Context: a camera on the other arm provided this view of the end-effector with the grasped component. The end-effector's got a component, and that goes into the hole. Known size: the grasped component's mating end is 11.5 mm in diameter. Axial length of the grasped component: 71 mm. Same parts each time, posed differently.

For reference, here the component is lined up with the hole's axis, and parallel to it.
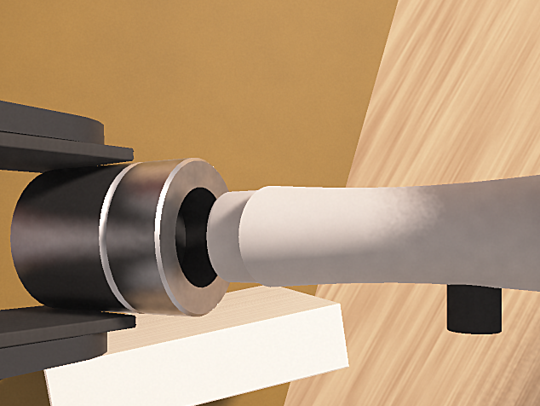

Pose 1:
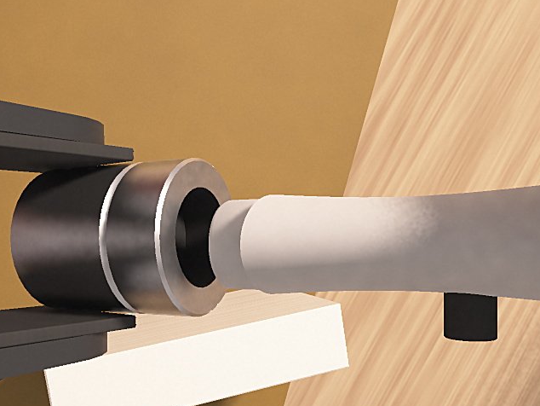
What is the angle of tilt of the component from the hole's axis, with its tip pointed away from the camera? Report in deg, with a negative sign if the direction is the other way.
0
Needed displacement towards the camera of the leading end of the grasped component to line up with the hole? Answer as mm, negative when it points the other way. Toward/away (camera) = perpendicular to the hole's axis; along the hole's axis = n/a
+1.4
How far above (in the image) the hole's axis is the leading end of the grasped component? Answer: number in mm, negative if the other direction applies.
-1.0
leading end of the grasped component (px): (229, 244)
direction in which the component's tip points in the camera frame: [-0.87, 0.00, 0.49]

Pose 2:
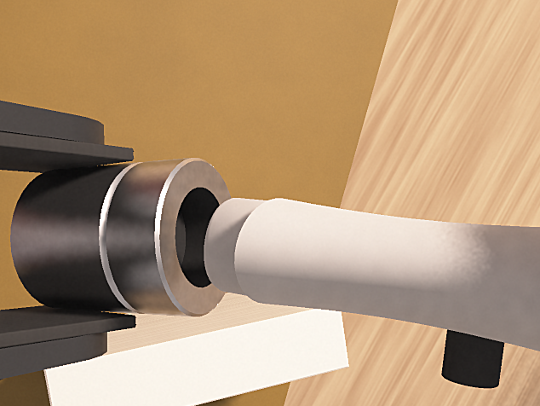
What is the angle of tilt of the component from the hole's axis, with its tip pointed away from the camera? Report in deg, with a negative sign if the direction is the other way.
+2
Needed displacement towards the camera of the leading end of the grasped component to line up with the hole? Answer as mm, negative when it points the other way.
-2.9
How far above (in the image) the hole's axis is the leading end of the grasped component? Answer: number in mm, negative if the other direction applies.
-0.9
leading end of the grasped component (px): (228, 244)
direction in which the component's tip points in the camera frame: [-0.85, -0.12, 0.52]

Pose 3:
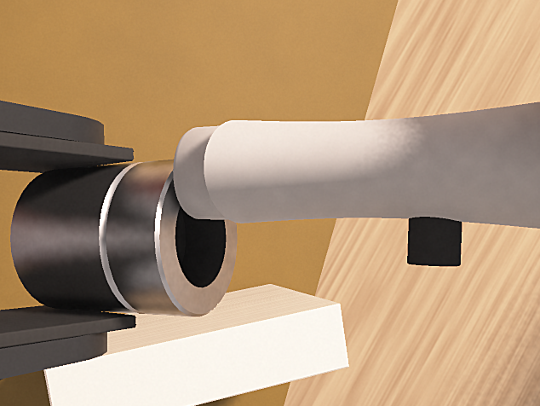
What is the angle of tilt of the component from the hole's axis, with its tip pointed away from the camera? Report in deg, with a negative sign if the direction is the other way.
-2
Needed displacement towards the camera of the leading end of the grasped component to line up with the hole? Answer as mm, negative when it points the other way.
-1.8
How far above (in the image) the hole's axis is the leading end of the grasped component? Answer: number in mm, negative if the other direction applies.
+8.2
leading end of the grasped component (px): (195, 173)
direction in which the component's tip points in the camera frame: [-0.88, -0.04, 0.47]

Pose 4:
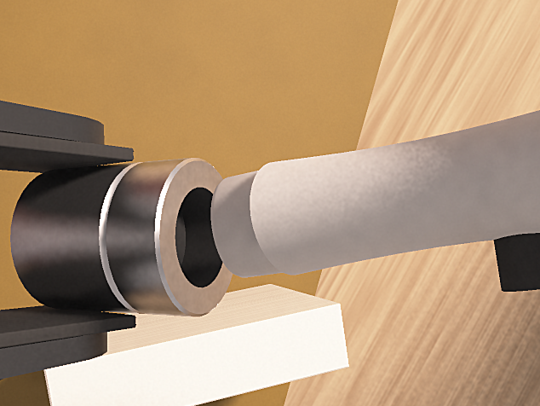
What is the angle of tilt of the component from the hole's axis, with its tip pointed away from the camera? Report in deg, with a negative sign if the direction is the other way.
-2
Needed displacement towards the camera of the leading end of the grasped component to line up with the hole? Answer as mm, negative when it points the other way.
-7.4
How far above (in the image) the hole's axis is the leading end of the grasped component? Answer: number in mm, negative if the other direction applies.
+1.1
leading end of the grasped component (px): (234, 228)
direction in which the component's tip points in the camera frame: [-0.87, 0.14, 0.46]

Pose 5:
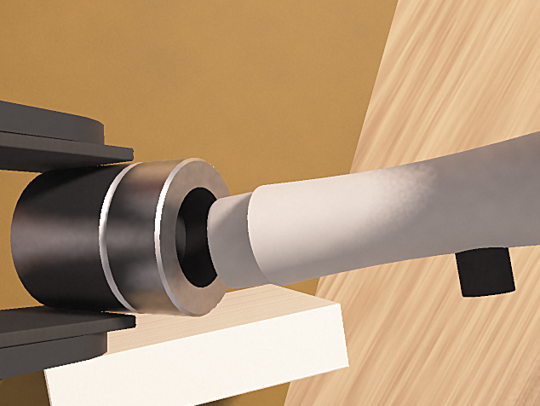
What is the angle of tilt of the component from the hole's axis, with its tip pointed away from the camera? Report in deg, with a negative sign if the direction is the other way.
-8
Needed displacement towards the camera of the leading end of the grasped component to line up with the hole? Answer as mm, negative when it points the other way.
-1.2
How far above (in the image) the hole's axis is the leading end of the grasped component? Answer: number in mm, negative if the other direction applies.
-0.9
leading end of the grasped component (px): (224, 244)
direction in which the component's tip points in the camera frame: [-0.91, 0.16, 0.37]
